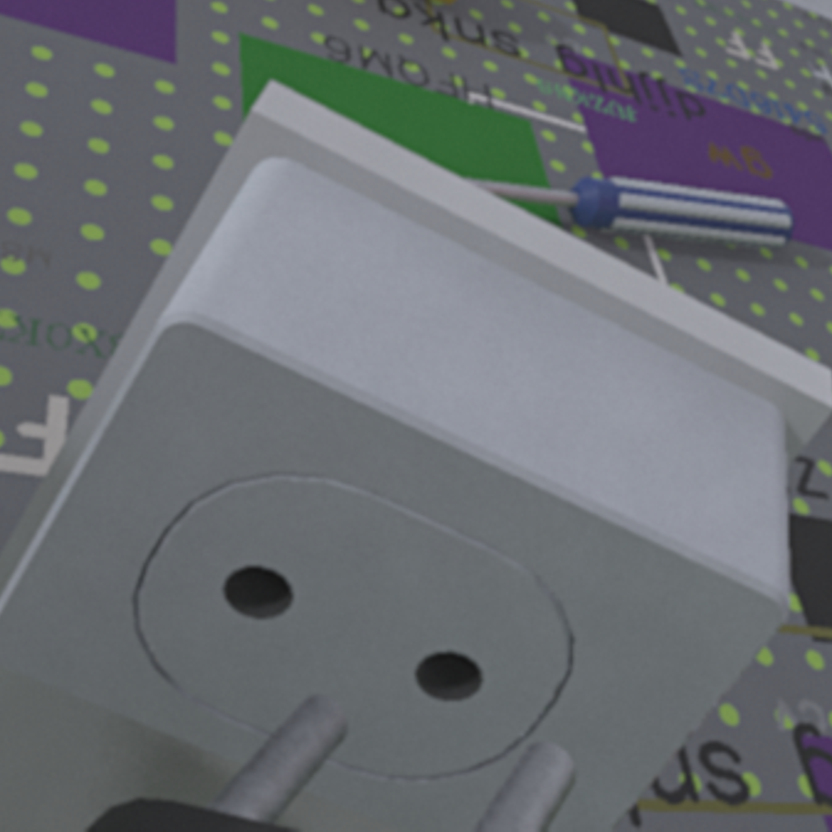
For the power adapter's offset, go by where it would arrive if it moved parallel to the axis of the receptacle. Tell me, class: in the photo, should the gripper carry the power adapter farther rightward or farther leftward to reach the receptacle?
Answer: It should carry it farther leftward.
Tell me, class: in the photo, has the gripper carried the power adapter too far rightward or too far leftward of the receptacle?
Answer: It has carried it too far rightward.
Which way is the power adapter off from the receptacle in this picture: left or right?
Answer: right
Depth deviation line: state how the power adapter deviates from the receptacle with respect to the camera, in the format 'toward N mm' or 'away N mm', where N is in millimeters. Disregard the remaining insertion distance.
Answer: toward 12.3 mm
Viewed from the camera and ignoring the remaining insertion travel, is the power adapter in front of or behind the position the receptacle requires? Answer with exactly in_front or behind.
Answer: in_front
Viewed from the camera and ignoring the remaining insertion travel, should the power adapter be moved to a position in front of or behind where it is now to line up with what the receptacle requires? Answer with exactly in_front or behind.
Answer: behind
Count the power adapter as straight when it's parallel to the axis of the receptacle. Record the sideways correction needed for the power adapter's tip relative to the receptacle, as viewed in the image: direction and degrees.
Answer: Left, 20°
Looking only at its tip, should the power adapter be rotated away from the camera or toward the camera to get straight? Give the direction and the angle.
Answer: Toward the camera, 7°
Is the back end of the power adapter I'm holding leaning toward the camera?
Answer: Yes.
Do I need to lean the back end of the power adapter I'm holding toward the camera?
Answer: No.
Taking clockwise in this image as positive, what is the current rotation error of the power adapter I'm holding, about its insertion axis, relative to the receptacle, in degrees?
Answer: -34°
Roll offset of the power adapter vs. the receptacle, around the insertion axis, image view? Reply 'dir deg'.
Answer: ccw 34
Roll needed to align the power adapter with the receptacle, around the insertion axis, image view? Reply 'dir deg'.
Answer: cw 34
